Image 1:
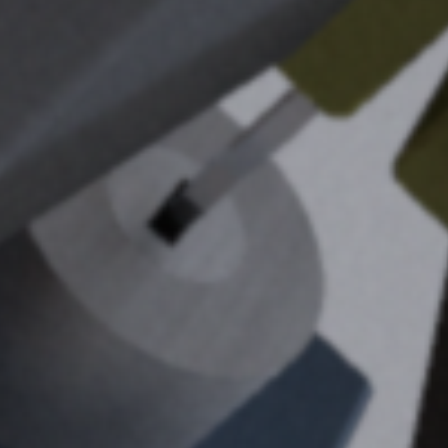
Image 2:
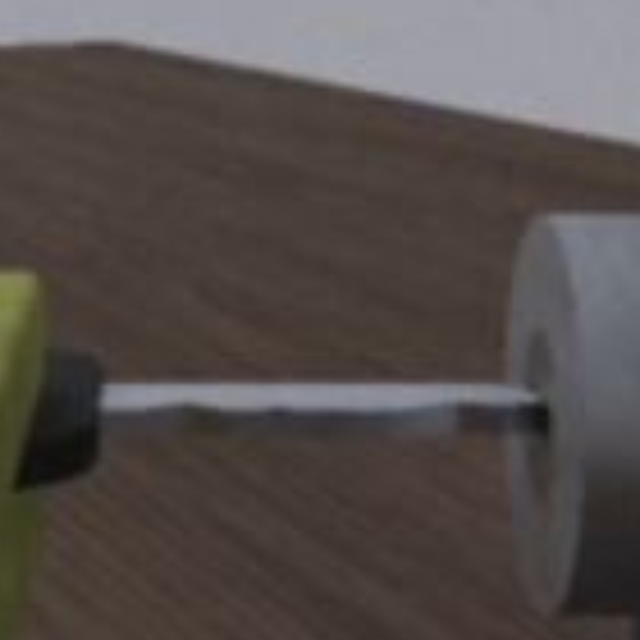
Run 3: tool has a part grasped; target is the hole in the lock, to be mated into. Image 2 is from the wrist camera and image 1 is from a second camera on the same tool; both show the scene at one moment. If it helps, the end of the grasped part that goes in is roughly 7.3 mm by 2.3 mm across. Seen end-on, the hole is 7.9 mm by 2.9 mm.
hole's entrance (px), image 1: (177,212)
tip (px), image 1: (180,212)
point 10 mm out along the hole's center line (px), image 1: (262,136)
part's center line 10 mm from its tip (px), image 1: (265,136)
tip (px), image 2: (538,411)
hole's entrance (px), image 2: (540,413)
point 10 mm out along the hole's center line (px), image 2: (408,413)
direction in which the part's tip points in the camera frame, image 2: [1.00, 0.00, 0.00]
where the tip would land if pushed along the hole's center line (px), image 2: (540,411)
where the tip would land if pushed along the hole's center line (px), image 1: (179,214)
